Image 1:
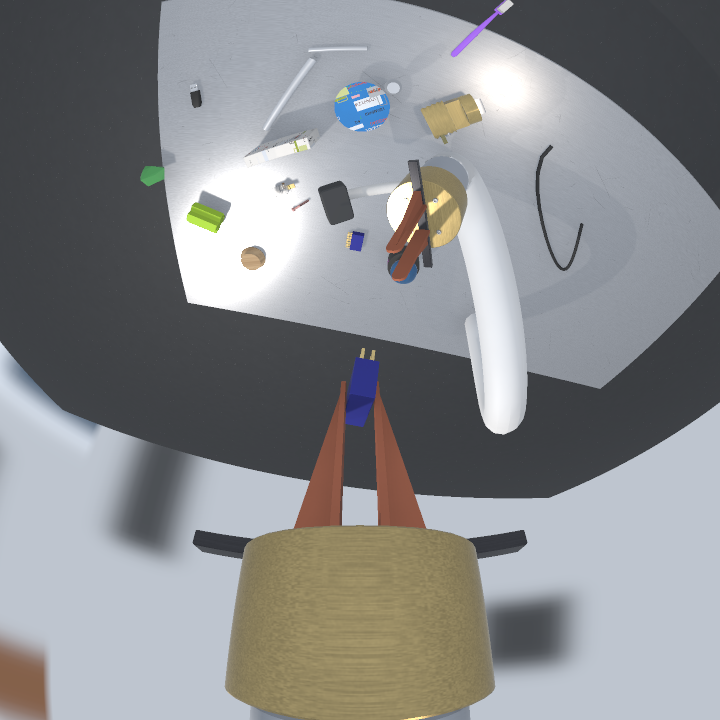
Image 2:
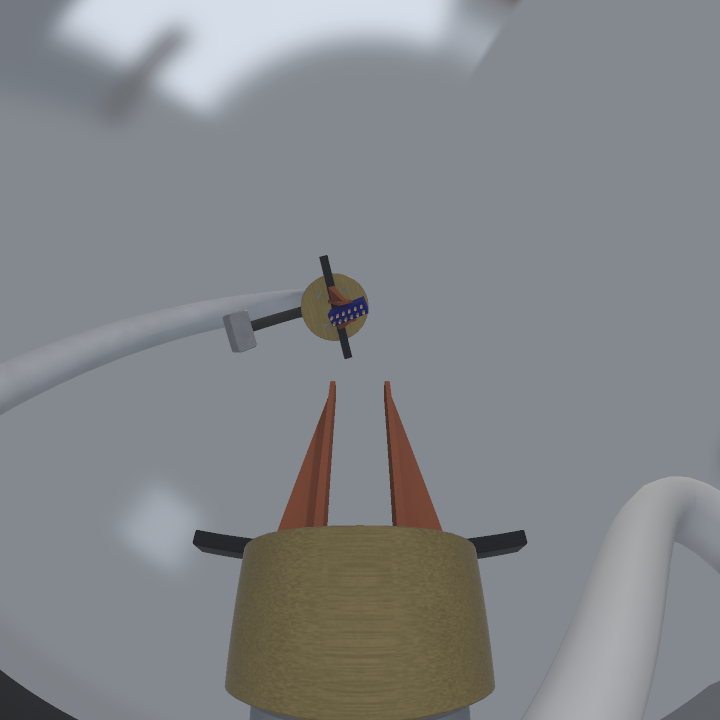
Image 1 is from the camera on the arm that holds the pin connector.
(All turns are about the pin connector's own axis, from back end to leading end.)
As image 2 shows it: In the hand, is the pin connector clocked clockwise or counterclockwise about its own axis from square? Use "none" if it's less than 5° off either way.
Counterclockwise

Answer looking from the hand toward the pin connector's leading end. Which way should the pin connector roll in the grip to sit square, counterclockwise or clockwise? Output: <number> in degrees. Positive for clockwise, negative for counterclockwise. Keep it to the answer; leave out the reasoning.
-9

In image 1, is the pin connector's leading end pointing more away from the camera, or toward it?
Away

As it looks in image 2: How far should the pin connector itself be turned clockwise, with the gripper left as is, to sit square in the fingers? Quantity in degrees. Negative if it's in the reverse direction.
9

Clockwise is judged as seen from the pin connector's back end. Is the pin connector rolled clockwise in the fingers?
Yes
